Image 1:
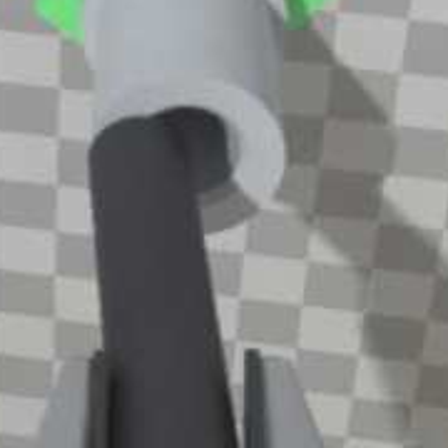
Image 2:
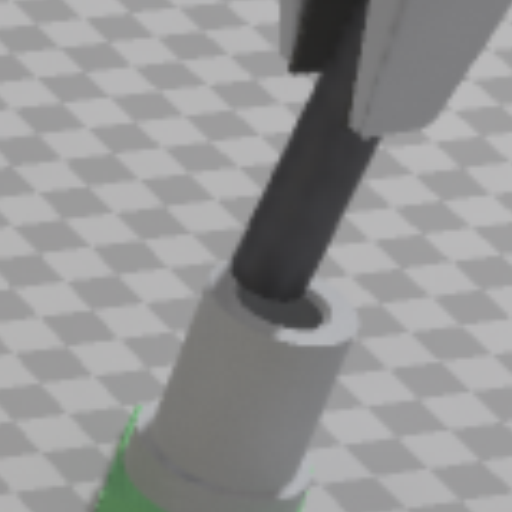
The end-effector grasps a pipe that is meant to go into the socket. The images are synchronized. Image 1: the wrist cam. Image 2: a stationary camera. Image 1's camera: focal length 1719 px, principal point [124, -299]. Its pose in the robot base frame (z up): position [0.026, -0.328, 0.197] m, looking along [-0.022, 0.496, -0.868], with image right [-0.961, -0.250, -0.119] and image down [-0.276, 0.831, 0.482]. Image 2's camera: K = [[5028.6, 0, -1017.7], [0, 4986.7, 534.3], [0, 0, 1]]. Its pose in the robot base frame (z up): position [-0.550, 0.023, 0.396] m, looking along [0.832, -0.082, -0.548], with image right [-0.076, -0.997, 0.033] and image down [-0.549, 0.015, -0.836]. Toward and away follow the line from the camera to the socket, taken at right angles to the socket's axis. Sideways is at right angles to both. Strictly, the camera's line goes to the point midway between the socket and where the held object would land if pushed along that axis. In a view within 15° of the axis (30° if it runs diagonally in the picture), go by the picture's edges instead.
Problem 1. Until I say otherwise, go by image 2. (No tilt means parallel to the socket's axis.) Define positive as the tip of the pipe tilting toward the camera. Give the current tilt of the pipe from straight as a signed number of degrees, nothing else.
-4

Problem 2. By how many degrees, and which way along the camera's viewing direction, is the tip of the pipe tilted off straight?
4° away from the camera

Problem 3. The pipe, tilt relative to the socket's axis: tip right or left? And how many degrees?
left, 3°

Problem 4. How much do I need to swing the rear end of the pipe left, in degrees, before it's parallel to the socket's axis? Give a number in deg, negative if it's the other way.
3

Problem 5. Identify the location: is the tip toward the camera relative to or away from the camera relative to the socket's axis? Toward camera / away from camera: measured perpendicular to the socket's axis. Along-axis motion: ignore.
away
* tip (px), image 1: [138, 158]
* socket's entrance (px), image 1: [187, 157]
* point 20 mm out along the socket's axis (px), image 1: [190, 292]
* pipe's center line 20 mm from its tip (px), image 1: [155, 293]
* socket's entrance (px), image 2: [283, 301]
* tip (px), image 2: [267, 276]
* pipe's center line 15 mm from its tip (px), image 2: [310, 188]
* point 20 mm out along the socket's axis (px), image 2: [334, 176]
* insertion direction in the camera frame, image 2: [-0.18, 0.79, 0.59]
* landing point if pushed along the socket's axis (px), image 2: [266, 280]
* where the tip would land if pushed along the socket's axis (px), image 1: [138, 154]
